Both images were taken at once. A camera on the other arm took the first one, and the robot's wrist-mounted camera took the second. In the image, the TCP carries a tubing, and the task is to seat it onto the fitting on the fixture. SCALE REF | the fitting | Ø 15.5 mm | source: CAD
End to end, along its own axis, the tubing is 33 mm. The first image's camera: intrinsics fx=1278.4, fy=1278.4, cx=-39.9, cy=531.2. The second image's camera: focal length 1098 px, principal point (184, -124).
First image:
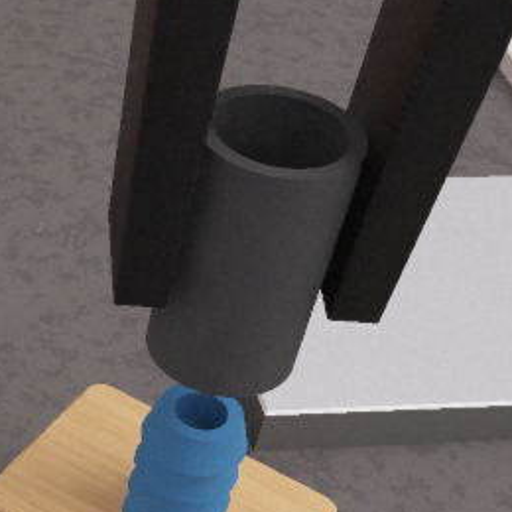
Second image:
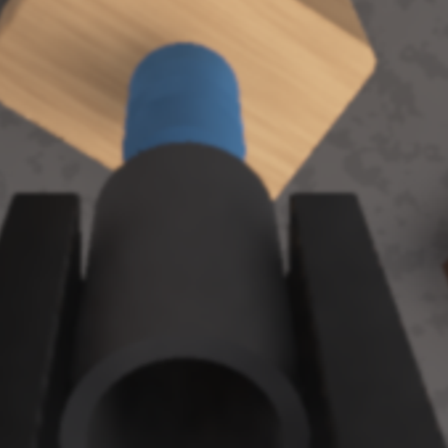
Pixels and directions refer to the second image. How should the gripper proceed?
It's lined up and straight, so push it straight on.
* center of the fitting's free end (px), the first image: (201, 410)
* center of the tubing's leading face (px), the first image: (219, 348)
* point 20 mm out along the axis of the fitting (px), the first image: (232, 298)
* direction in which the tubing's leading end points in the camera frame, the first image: [-0.06, 0.66, 0.75]
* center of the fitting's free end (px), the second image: (183, 172)
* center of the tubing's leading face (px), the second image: (184, 224)
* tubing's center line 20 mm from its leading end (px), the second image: (184, 341)
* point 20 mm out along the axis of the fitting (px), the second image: (183, 268)
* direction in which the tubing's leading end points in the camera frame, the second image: [0.00, -0.23, 0.97]
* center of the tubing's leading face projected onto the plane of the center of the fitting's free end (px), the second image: (184, 172)
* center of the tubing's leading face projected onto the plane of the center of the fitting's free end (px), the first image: (202, 411)
